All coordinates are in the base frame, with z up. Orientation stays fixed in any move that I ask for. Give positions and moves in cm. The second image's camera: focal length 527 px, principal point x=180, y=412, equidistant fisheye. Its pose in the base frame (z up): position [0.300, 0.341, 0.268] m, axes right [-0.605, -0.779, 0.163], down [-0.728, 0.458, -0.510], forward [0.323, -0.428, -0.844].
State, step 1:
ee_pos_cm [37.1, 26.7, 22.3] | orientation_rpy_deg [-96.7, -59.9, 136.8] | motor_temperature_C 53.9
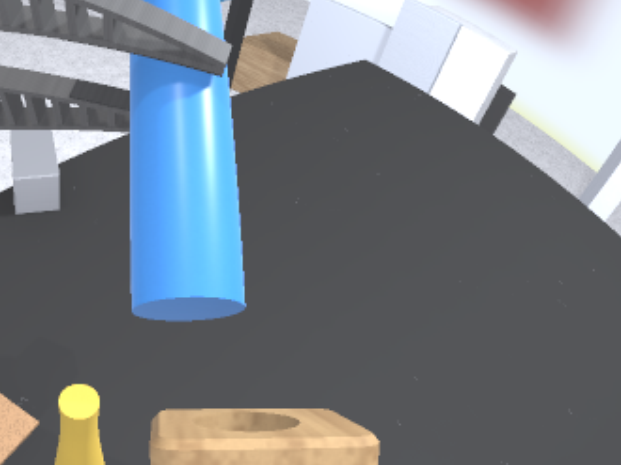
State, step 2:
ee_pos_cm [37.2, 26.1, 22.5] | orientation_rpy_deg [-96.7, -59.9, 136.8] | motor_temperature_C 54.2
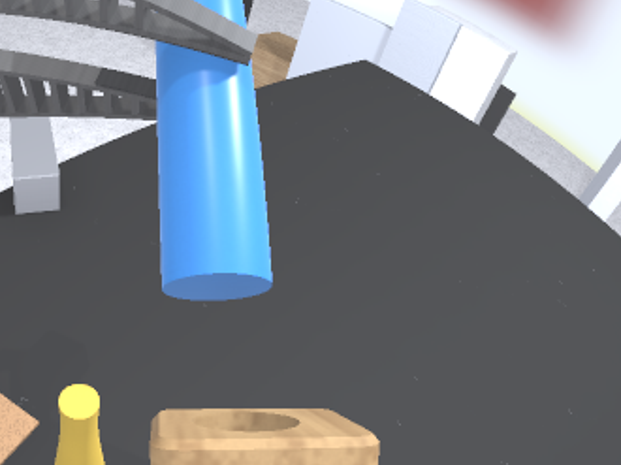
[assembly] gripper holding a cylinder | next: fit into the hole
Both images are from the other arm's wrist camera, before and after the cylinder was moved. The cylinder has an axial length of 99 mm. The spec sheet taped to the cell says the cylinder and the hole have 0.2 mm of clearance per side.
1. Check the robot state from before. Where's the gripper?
[37.2, 26.1, 22.5]
